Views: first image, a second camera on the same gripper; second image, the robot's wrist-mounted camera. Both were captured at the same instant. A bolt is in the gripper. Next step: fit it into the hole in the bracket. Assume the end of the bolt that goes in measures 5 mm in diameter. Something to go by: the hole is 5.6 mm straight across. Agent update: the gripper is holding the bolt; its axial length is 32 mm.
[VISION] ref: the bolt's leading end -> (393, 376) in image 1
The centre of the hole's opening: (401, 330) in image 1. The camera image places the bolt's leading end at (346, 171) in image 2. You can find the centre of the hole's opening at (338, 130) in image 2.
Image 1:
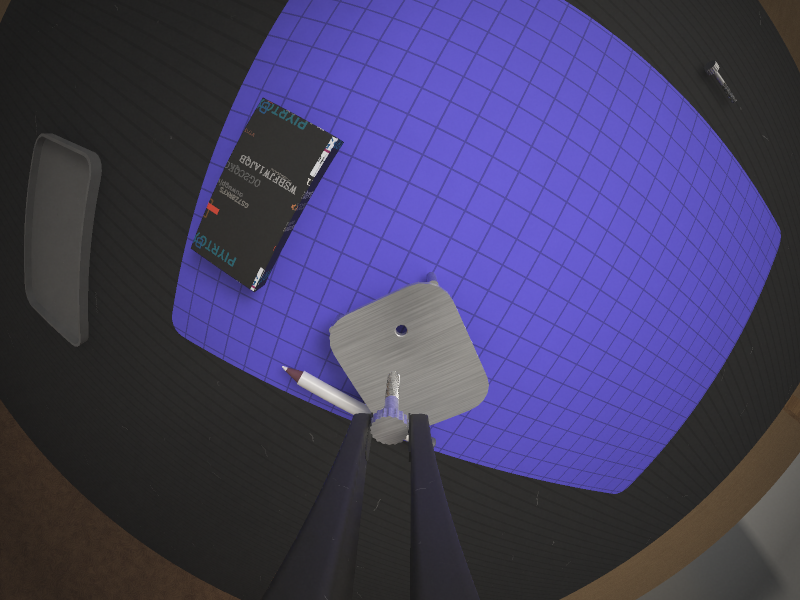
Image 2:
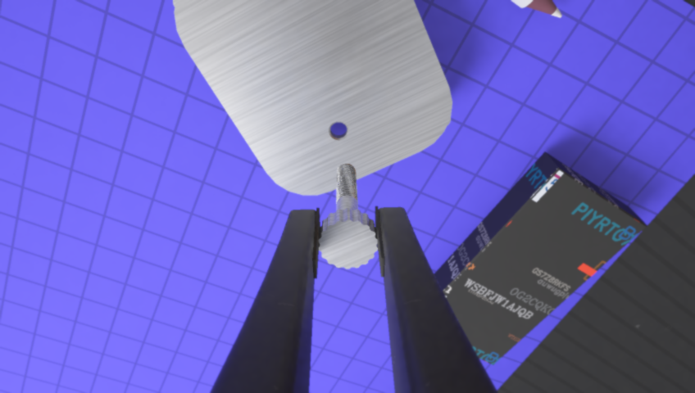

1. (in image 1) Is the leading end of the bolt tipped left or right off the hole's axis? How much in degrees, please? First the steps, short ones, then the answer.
Leading end at (393, 376)
30 mm back along its center line: (389, 426)
If it were straight, that would be at (389, 426)
The difference has a component of 0.0 px right
At about 3.21 px/mm, that's 0.0 / 3.21 = 0.0 mm
Its tail end leans asin(0.0 / 30) = 0° that way
Final answer: 0°
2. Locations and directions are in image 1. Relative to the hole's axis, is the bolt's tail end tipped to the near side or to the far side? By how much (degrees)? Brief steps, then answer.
If it were straight, the bolt would be seen about 32° from end-on
It's seen about 32° from end-on
Its tail end leans 32 - 32 = 0°
Final answer: 0°
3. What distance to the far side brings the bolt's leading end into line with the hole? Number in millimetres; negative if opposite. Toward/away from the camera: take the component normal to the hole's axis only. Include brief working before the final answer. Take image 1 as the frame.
Image 1: leading end at (393, 376), hole at (401, 330)
Image 2: leading end at (346, 171), hole at (338, 130)
Let g be the gap along the axis, d the offset away from image 1's camera, and s the offset to the right in image 1
s ≈ -1.8 mm
In image 1 it looks 17.9 mm out along the axis: 0.41 g + 0.91 d + 0.01 s = 17.9
In image 2 it looks 10.3 mm out along the axis: 0.38 g - 0.92 d - 0.05 s = 10.3
Solving: g = 35.7 mm, d = 3.6 mm
Final answer: -3.6
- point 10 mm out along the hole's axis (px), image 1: (400, 339)
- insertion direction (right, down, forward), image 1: [0.01, -0.30, 0.95]
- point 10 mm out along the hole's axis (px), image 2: (338, 143)
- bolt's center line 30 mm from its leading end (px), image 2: (348, 238)
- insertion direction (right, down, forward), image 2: [-0.01, -0.50, 0.87]
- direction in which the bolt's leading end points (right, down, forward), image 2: [-0.01, -0.50, 0.87]
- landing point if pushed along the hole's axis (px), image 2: (345, 120)
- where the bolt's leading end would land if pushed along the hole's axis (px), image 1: (397, 337)
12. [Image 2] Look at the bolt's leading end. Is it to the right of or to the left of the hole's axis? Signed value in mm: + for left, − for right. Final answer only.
-2.0
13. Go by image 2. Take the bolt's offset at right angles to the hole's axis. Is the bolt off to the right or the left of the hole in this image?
The right
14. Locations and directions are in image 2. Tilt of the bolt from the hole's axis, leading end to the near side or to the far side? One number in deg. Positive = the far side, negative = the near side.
0
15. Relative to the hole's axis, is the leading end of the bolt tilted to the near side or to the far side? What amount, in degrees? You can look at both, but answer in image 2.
0°
